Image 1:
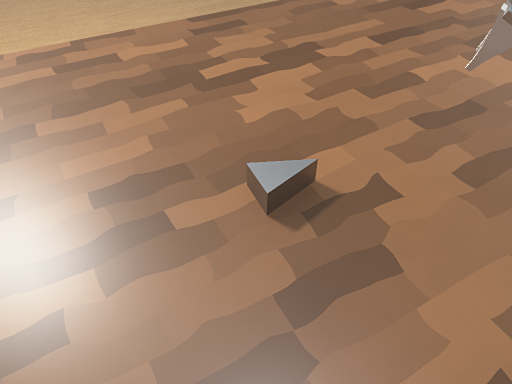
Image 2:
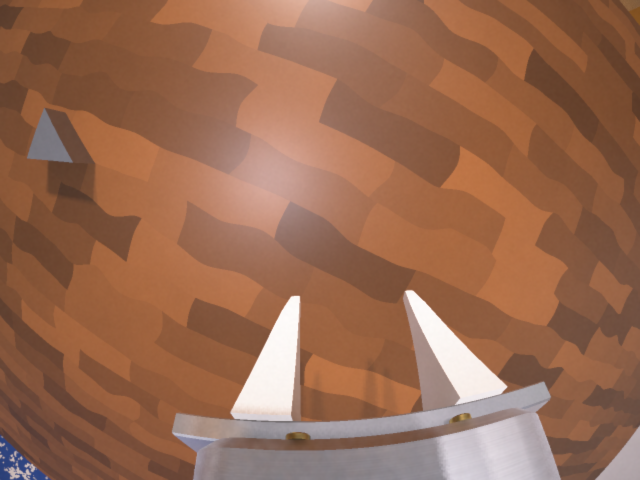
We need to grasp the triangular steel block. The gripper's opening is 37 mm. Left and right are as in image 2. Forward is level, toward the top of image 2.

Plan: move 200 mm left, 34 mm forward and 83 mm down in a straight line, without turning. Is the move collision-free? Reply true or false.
false
